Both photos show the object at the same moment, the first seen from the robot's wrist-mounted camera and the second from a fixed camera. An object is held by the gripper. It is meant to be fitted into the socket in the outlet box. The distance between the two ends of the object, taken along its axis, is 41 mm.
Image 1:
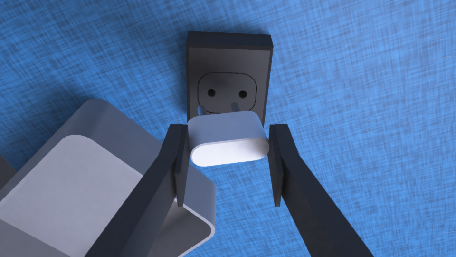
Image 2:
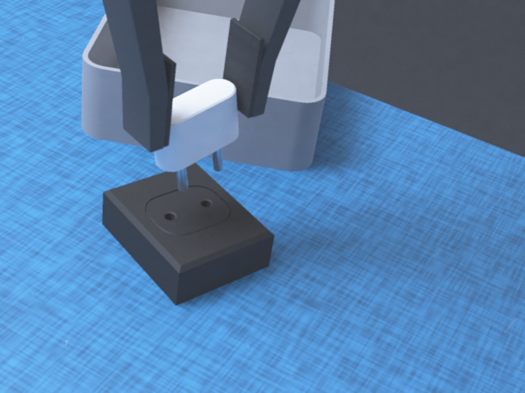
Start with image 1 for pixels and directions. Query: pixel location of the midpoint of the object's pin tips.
(217, 106)
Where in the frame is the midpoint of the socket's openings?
(227, 93)
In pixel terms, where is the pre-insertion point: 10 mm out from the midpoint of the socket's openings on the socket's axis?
(226, 102)
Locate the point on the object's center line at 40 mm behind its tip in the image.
(230, 151)
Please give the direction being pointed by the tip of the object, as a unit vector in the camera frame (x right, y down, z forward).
[-0.18, -0.59, 0.79]
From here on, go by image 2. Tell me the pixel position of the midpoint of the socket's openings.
(188, 209)
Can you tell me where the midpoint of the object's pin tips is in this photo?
(201, 178)
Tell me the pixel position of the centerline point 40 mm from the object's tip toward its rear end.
(193, 103)
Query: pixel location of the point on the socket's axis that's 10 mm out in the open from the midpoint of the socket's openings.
(190, 191)
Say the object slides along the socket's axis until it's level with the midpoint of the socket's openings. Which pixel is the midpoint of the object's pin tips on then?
(198, 205)
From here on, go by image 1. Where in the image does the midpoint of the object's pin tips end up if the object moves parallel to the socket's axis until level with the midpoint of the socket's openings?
(218, 93)
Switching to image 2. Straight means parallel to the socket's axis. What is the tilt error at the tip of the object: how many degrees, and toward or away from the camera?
5° away from the camera
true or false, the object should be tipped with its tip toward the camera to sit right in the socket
true
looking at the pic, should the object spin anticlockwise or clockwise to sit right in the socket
clockwise
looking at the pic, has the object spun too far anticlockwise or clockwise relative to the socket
anticlockwise
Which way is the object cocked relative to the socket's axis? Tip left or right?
Right
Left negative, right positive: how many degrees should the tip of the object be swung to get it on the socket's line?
-9°
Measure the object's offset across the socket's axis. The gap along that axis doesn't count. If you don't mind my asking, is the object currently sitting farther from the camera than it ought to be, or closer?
farther
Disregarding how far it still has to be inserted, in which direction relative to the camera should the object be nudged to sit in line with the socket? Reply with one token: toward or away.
toward
